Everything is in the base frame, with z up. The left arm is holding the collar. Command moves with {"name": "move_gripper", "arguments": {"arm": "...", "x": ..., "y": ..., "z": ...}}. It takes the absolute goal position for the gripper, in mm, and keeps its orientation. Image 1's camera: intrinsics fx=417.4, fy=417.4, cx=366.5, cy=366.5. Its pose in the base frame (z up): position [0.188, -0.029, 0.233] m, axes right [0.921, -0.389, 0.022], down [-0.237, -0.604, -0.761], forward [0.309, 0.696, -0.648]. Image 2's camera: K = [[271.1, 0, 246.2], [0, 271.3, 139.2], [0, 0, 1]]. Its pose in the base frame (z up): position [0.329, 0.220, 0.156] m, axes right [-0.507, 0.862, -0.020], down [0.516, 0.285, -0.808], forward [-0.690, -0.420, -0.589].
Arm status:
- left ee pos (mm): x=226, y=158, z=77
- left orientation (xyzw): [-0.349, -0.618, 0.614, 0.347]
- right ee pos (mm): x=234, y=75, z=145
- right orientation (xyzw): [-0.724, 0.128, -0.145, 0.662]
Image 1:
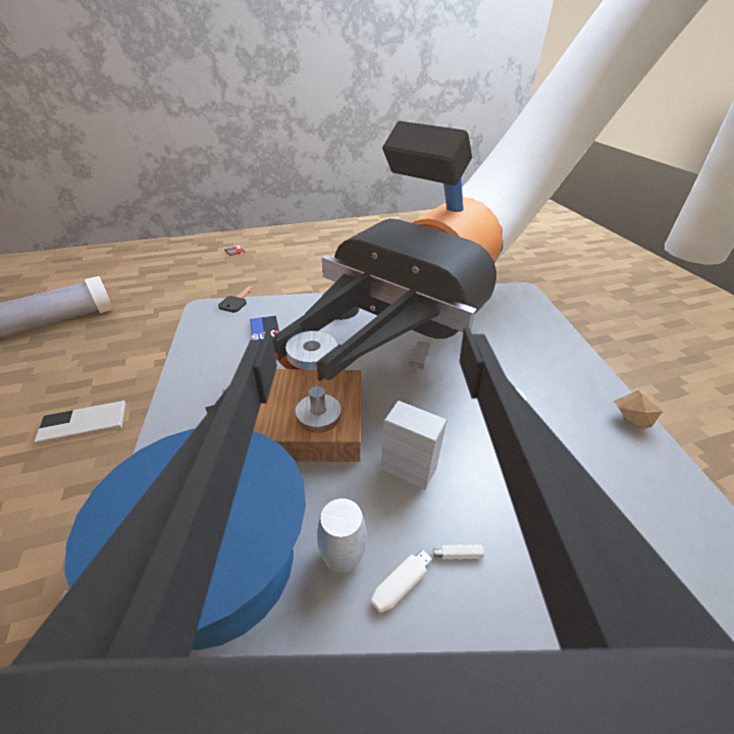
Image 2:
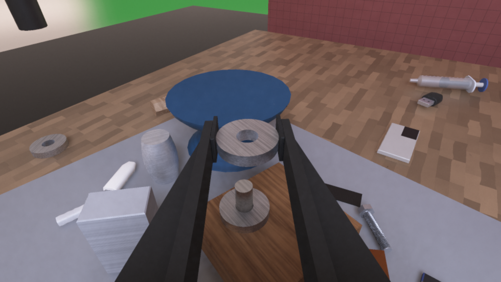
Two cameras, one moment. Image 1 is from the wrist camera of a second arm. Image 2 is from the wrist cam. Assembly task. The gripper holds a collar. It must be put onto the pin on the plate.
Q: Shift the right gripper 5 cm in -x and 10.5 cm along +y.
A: {"name": "move_gripper", "arguments": {"arm": "right", "x": 184, "y": 180, "z": 145}}
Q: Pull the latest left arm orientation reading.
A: [-0.349, -0.618, 0.614, 0.347]
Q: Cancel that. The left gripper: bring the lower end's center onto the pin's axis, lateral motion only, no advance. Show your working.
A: Now at x=226, y=158, z=77
Move by x=0, y=-3, z=0
x: 226 + 0 = 226
y: 158 - 3 = 155
z: 77 + 0 = 77
=> {"name": "move_gripper", "arguments": {"arm": "left", "x": 226, "y": 155, "z": 77}}
